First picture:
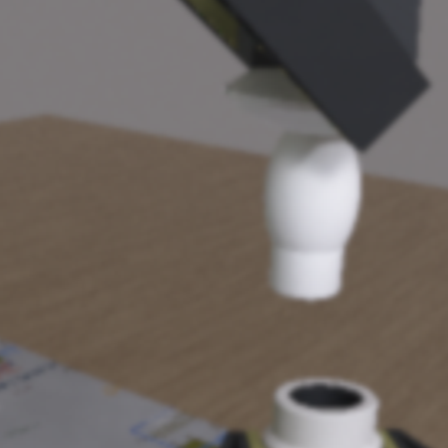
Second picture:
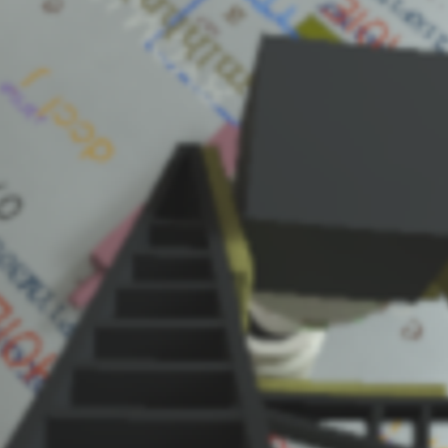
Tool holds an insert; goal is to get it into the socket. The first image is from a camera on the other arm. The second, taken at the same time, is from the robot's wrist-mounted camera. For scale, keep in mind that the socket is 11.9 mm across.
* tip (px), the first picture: x=304, y=287
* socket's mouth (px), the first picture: x=326, y=396
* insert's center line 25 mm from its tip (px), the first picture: x=315, y=137
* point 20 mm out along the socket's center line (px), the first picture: x=335, y=284
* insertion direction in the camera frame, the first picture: [-0.03, 1.00, 0.07]
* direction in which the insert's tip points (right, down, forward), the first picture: [-0.04, 0.99, 0.13]
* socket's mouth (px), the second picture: x=270, y=307
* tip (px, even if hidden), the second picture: x=284, y=301
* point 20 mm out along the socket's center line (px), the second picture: x=280, y=269
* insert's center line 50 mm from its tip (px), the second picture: x=343, y=172
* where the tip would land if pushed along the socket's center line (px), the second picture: x=274, y=337
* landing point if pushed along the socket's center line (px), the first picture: x=295, y=398
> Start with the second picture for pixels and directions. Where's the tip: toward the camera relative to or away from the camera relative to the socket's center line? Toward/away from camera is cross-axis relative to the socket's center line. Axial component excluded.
toward
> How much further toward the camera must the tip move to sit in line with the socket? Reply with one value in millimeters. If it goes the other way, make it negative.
-5
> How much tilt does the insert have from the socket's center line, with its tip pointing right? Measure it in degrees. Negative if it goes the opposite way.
-3
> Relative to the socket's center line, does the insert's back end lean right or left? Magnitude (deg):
right, 3°
